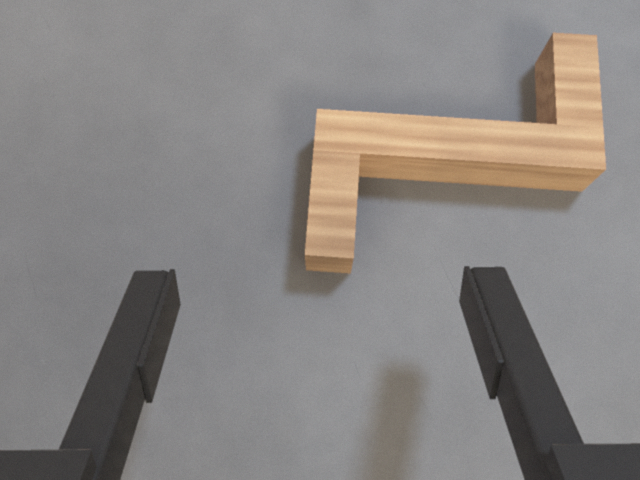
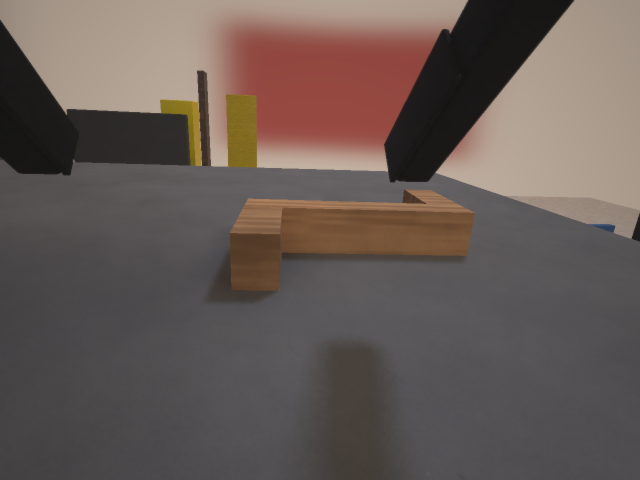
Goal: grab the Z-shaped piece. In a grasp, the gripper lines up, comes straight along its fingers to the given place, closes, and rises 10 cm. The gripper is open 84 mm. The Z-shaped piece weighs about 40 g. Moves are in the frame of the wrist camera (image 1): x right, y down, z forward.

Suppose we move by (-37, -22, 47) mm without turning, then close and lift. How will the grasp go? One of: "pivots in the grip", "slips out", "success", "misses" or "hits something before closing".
hits something before closing

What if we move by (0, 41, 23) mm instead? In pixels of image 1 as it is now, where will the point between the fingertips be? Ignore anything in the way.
(319, 402)

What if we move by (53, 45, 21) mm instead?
(479, 417)
